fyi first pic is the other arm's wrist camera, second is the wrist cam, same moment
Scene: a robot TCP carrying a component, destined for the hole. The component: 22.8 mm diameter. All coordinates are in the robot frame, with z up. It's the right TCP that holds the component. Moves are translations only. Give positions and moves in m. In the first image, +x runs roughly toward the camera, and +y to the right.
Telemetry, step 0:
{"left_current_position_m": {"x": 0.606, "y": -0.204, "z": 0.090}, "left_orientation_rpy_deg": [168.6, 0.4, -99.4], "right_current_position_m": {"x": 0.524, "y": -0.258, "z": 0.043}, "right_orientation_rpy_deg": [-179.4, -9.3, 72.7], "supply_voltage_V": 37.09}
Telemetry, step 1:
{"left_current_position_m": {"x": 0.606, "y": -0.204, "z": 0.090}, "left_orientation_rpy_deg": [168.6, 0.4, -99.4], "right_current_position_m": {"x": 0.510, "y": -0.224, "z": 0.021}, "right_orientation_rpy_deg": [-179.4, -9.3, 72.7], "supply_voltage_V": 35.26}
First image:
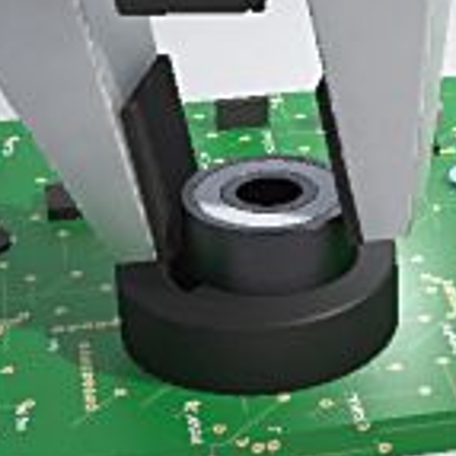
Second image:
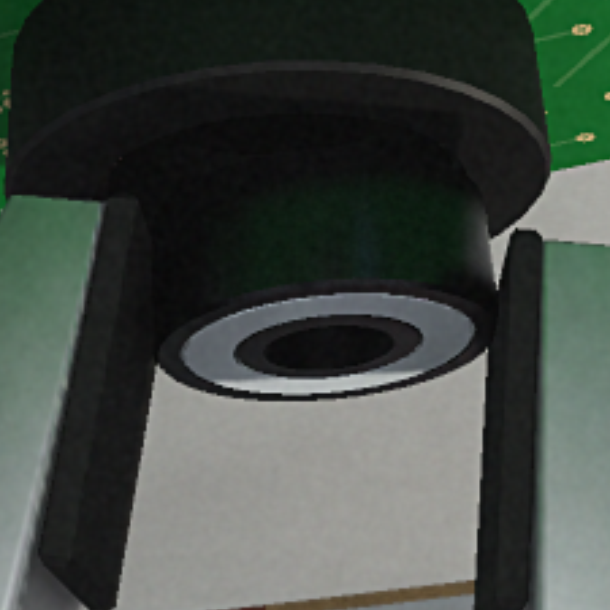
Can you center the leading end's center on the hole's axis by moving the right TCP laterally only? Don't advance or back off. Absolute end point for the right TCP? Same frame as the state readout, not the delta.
{"x": 0.508, "y": -0.226, "z": 0.021}
